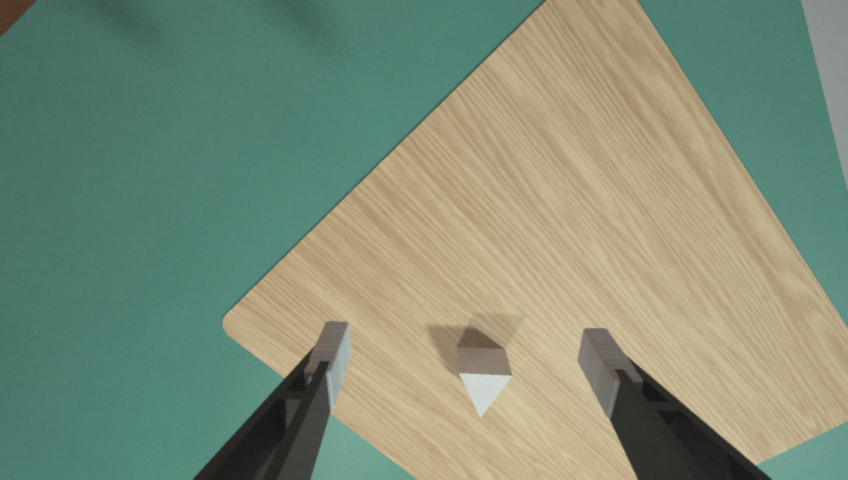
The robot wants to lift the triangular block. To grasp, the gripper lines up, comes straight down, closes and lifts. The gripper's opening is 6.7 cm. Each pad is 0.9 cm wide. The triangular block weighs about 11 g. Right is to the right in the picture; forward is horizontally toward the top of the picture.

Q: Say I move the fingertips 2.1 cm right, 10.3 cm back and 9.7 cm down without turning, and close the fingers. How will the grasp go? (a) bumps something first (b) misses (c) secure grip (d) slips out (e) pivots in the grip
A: c

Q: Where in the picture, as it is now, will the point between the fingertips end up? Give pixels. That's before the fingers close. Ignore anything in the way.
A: (481, 383)

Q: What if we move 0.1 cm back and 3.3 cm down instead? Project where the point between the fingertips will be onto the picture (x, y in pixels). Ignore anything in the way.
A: (457, 290)

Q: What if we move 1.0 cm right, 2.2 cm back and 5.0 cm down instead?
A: (476, 311)
